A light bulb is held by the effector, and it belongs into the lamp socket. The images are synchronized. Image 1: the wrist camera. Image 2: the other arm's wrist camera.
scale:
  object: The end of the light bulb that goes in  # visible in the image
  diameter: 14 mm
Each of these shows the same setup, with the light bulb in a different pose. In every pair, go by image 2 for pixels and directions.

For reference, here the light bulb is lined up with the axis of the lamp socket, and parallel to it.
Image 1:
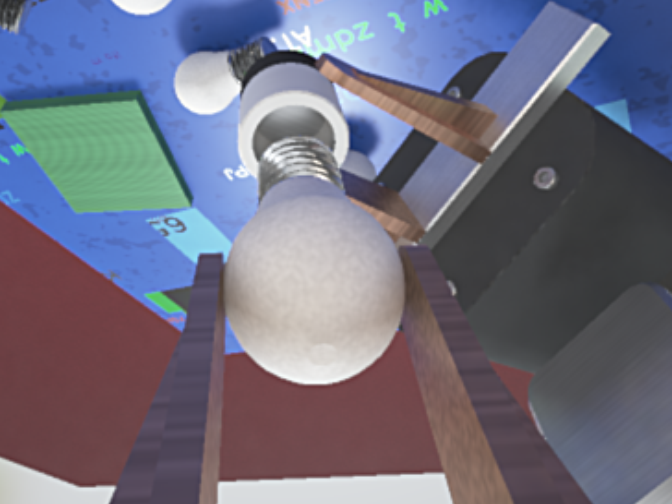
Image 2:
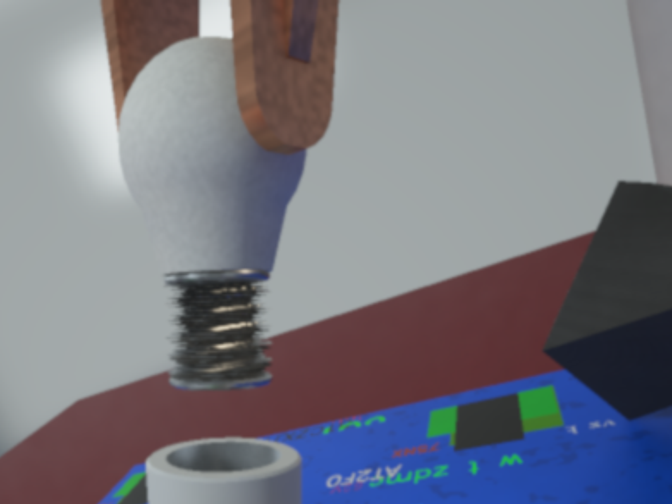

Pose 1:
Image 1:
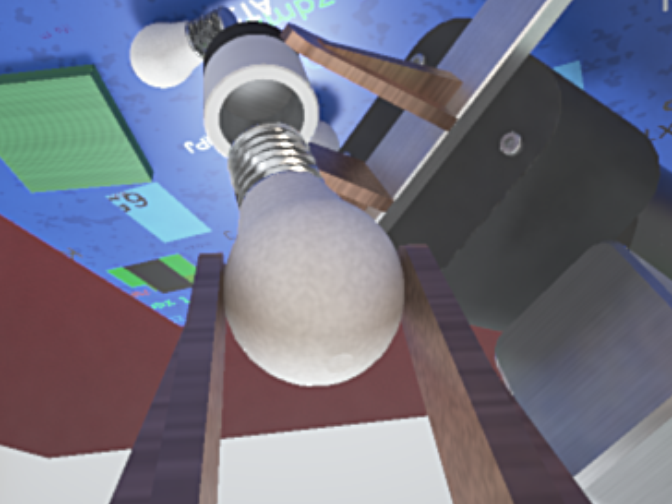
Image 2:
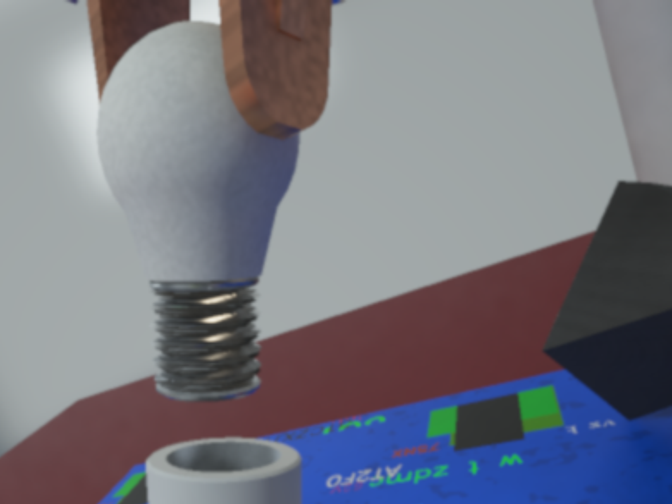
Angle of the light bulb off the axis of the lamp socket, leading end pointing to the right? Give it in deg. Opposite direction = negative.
0

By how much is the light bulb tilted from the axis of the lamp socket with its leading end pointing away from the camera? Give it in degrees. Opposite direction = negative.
7

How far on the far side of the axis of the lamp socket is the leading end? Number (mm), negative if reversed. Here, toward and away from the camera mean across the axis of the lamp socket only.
-1.1
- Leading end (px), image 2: (208, 388)
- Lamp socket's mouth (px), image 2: (223, 455)

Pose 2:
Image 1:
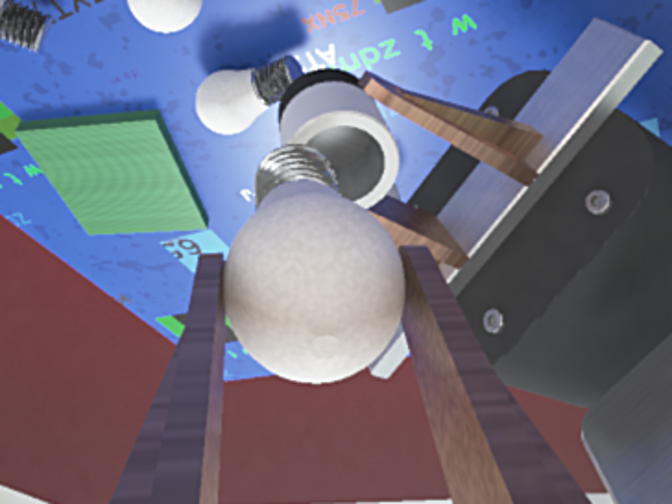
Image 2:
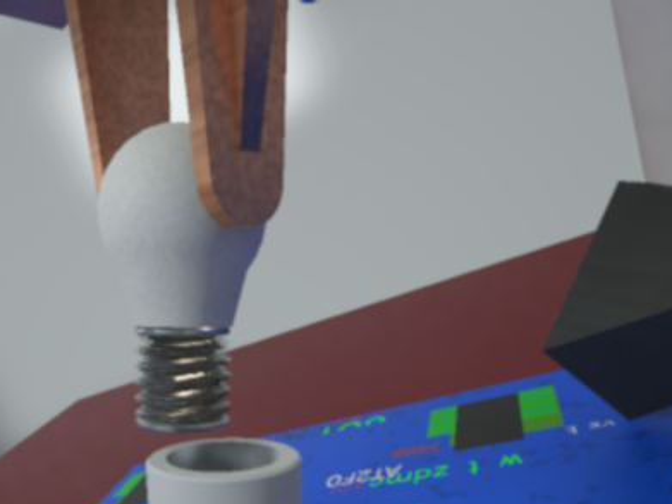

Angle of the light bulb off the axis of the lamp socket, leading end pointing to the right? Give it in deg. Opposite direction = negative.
-3

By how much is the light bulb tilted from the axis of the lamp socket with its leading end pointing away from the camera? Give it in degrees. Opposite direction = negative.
0

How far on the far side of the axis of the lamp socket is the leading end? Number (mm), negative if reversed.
6.7
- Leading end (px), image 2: (183, 423)
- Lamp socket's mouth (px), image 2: (223, 455)
